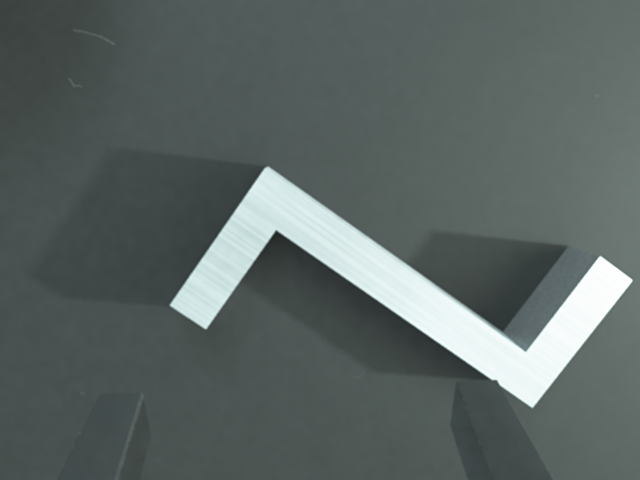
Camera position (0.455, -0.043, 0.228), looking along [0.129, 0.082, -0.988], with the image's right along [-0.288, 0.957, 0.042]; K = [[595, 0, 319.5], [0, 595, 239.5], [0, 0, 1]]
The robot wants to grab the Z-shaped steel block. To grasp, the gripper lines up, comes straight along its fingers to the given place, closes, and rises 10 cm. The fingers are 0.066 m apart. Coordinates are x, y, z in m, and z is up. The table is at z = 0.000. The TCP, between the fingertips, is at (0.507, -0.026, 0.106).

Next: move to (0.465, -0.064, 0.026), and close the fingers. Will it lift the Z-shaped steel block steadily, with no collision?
No.
